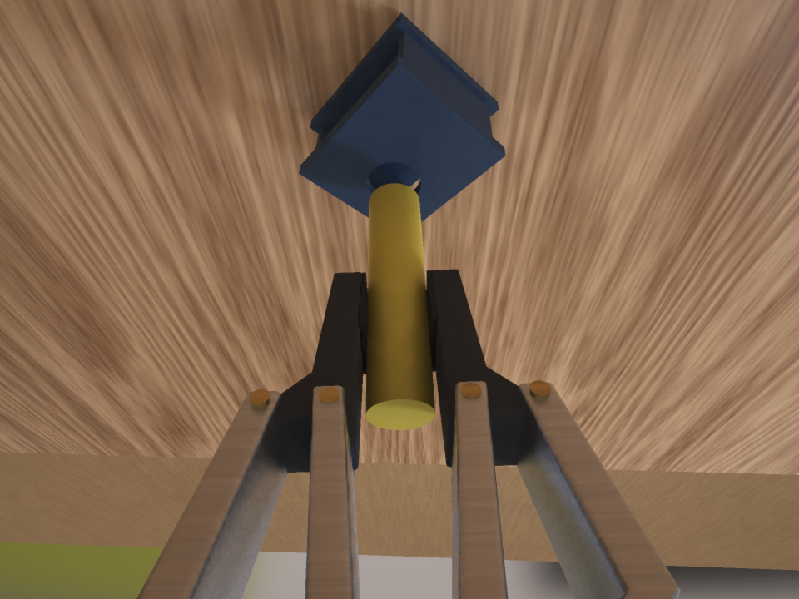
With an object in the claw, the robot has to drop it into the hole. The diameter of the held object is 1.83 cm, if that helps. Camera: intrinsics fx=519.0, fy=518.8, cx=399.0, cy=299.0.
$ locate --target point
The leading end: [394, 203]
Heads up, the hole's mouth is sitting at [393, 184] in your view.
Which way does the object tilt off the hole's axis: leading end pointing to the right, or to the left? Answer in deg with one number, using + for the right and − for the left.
-4
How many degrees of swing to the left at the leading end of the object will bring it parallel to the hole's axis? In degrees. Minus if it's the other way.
-4
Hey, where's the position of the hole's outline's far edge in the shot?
[392, 204]
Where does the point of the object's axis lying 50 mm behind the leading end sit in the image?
[397, 315]
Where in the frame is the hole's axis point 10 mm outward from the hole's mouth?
[392, 202]
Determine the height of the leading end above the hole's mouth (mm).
11.2 mm
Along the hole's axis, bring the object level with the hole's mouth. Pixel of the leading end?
[395, 183]
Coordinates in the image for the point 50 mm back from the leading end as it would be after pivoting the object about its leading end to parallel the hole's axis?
[387, 315]
